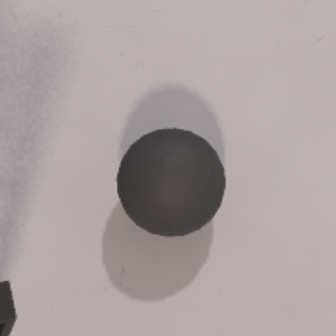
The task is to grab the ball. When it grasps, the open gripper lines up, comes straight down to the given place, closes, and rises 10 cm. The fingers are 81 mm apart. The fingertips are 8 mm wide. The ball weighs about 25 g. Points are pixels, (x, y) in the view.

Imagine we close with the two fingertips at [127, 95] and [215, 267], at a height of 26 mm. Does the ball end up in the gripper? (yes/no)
yes
